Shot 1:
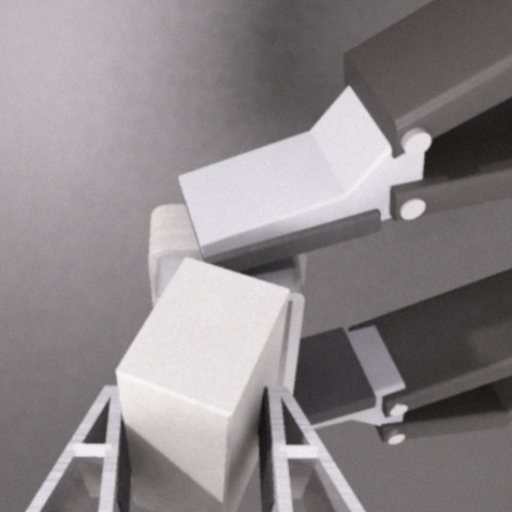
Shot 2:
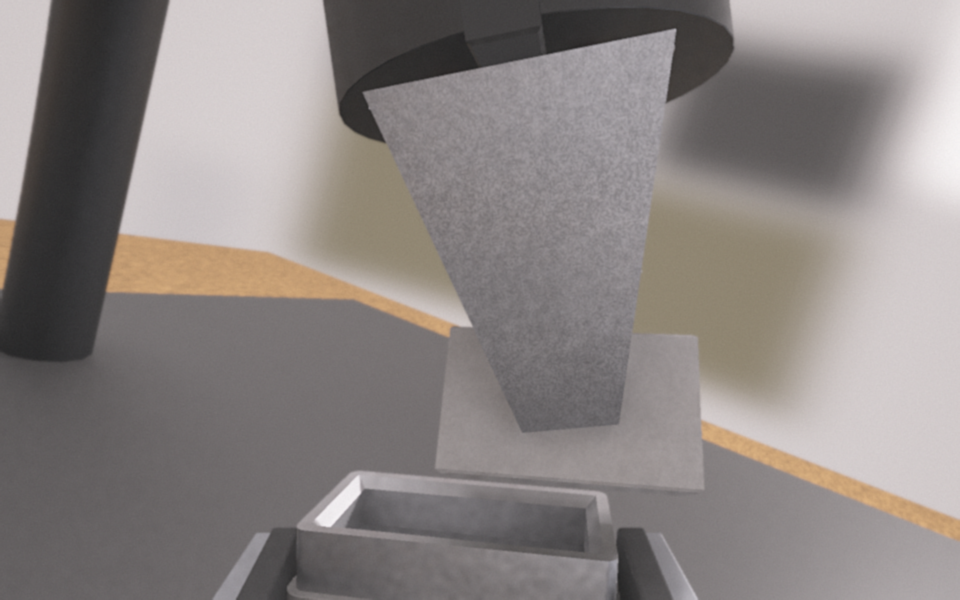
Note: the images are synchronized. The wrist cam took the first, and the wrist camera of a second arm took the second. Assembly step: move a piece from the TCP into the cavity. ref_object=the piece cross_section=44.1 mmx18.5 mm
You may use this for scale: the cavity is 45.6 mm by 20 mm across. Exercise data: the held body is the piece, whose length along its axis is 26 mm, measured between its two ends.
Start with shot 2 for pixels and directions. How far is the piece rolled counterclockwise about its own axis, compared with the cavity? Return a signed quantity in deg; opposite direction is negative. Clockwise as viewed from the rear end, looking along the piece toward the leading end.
-1

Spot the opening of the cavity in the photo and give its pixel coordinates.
(464, 508)

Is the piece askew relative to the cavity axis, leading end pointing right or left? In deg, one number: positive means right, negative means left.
-2

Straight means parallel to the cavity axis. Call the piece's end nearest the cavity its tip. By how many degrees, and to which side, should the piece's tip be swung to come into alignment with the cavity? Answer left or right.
2 degrees, right

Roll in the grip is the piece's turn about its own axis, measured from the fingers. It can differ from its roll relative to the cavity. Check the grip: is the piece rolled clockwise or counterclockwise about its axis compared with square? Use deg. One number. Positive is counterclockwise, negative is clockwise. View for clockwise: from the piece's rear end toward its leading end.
0

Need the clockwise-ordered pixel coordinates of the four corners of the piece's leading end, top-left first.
(438, 471), (700, 493), (681, 496), (456, 477)

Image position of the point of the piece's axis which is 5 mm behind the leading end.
(565, 455)

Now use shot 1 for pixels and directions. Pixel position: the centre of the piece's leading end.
(232, 350)

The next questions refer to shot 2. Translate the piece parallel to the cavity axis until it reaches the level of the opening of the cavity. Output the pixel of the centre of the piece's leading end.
(563, 519)

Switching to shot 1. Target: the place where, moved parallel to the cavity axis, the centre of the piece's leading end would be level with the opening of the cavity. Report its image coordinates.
(231, 323)

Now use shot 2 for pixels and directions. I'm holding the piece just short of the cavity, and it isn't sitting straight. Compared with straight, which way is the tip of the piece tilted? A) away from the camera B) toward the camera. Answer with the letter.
B

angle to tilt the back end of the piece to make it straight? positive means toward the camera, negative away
+23°

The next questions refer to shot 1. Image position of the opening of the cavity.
(228, 377)

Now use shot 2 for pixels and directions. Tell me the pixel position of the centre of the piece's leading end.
(564, 484)

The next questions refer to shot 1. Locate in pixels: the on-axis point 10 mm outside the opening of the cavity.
(229, 418)

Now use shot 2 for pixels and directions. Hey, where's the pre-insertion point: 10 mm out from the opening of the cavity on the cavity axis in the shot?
(465, 456)

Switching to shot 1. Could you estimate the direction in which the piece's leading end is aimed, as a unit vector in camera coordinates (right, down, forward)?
[0.41, -0.67, 0.61]

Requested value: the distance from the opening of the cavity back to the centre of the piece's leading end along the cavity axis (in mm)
6.5 mm

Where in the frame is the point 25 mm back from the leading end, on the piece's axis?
(178, 460)
